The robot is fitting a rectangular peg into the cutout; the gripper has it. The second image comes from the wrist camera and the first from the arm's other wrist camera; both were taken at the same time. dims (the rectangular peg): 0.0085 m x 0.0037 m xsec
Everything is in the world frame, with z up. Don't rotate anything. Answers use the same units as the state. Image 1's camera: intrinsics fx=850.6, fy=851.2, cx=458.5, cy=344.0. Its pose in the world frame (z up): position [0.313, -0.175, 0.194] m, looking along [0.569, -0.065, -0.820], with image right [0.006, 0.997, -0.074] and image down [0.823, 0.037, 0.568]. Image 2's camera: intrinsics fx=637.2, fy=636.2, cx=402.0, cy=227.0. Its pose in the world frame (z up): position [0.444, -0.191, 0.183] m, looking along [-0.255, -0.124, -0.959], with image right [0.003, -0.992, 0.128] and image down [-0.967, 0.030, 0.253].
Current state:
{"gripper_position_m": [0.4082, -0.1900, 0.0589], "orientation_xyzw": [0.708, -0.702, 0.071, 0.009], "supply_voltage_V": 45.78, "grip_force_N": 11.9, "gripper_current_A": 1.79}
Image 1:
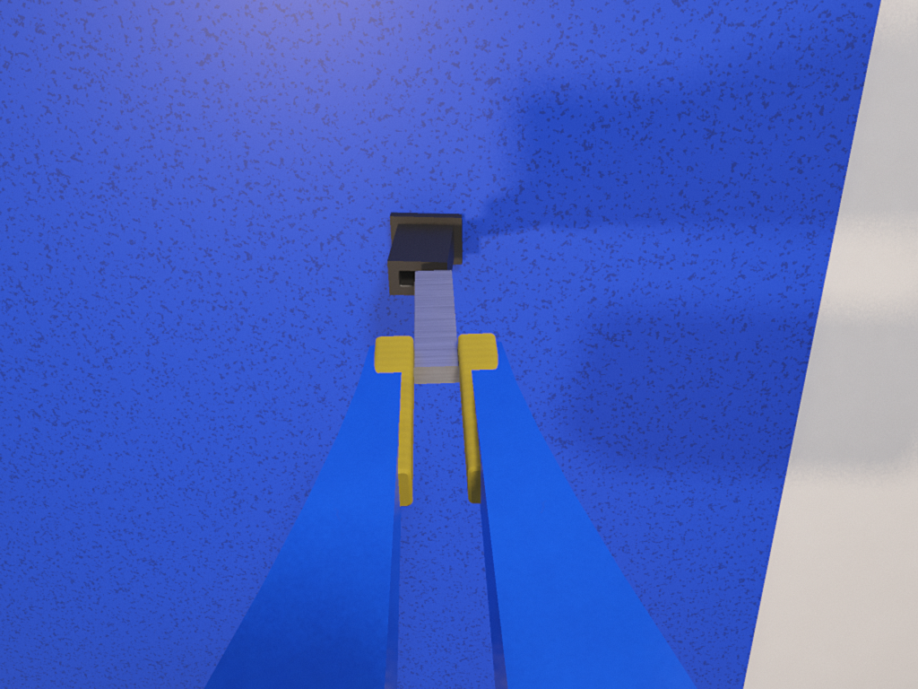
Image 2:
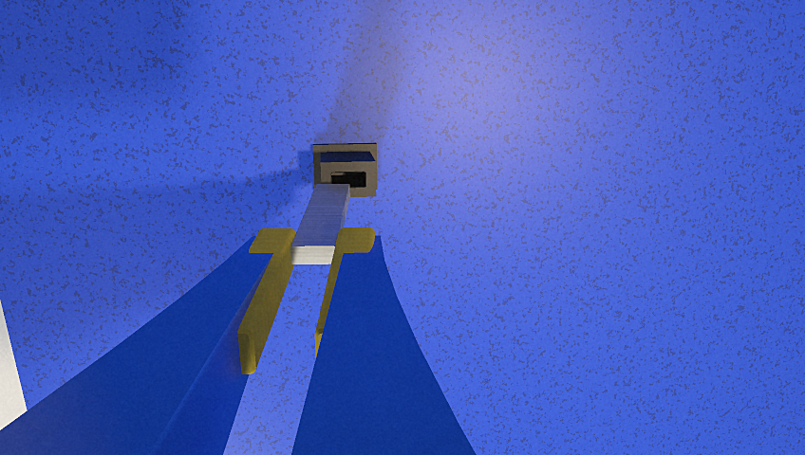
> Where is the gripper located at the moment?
[0.4082, -0.1900, 0.0589]

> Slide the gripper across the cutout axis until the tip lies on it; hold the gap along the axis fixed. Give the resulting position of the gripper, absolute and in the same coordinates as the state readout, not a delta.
[0.4104, -0.1941, 0.0589]

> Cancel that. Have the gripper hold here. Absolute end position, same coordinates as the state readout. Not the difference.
[0.4082, -0.1900, 0.0589]

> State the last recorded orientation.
[0.708, -0.702, 0.071, 0.009]
